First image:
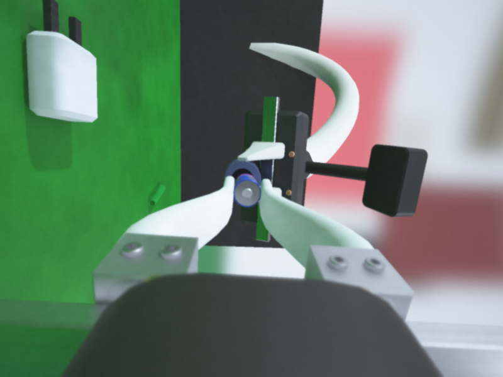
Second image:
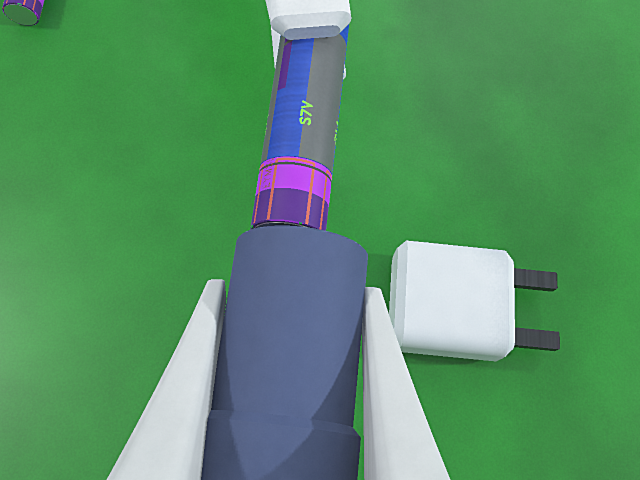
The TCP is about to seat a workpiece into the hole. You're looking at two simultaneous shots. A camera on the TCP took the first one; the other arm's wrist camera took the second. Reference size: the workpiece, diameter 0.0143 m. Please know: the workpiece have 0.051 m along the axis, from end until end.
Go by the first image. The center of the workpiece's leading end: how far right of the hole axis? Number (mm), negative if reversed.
2.0
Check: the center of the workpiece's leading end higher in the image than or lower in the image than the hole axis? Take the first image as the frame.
Lower
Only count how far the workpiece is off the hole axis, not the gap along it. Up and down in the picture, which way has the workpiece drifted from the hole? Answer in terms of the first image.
Down
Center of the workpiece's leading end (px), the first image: (245, 184)
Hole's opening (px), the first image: (242, 179)
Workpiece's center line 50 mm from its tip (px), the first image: (247, 193)
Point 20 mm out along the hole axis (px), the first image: (242, 181)
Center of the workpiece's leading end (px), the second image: (287, 235)
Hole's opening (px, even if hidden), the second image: (302, 249)
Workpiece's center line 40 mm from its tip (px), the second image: (311, 58)
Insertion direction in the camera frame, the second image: [-0.11, 0.94, -0.33]
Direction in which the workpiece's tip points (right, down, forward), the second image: [-0.11, 0.94, -0.33]
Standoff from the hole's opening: 1.6 mm
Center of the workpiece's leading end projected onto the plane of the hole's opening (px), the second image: (286, 243)
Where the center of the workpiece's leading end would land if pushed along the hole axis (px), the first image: (245, 183)
